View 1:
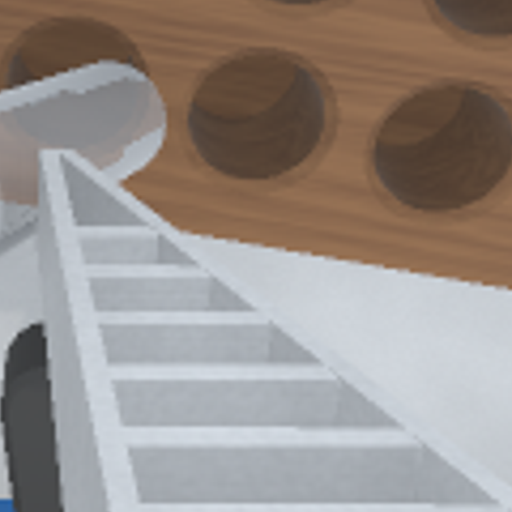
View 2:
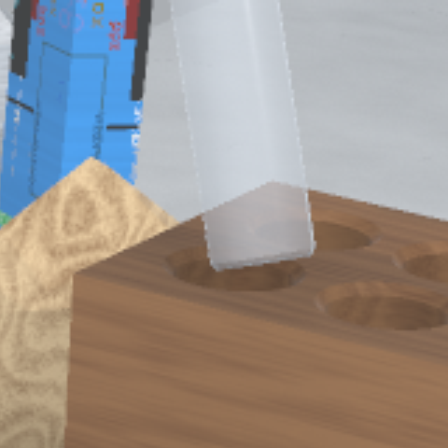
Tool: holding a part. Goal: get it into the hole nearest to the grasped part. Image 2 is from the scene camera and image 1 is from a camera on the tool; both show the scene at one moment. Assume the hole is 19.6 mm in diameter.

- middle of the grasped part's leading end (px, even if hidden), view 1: (110, 118)
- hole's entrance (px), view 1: (71, 90)
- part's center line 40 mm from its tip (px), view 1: (10, 165)
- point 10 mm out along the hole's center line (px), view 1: (70, 114)
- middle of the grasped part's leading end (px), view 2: (263, 262)
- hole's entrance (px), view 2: (234, 268)
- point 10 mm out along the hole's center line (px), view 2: (239, 207)
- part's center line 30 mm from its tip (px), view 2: (234, 68)
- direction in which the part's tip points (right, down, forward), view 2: [0.15, 0.97, 0.18]
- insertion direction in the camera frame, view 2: [-0.07, 0.88, 0.46]
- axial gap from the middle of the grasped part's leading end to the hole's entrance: 2.9 mm
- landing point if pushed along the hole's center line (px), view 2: (262, 280)
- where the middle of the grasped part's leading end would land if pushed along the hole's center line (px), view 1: (110, 112)
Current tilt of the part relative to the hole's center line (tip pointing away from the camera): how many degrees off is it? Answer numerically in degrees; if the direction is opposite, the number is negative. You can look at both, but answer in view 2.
-17
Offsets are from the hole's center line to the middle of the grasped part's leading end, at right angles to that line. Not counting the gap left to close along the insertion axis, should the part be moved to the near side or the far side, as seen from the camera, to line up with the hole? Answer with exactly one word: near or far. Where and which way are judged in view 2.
far
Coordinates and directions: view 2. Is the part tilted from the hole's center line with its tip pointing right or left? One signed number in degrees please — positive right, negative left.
13
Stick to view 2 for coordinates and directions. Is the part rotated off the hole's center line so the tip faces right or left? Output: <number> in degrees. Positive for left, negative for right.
-13
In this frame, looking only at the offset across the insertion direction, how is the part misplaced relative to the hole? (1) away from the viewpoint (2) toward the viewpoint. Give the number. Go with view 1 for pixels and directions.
1
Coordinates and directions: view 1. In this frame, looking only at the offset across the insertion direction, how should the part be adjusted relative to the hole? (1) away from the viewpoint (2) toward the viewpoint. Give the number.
2
